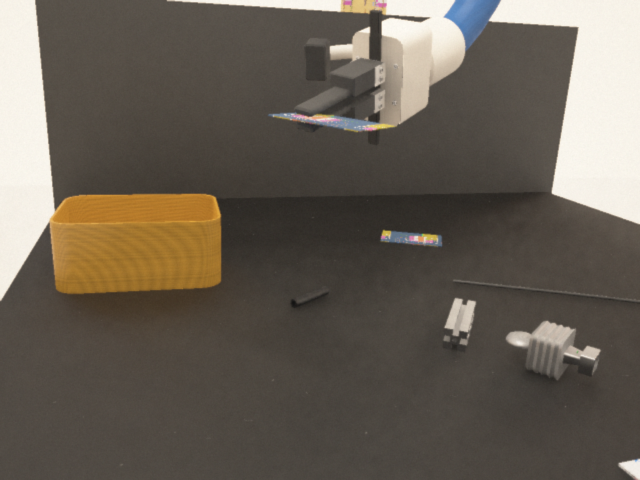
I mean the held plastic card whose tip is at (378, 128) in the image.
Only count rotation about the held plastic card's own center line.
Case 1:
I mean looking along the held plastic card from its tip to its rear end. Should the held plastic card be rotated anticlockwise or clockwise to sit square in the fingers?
anticlockwise
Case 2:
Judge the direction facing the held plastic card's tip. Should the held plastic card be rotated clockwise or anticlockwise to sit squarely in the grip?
anticlockwise
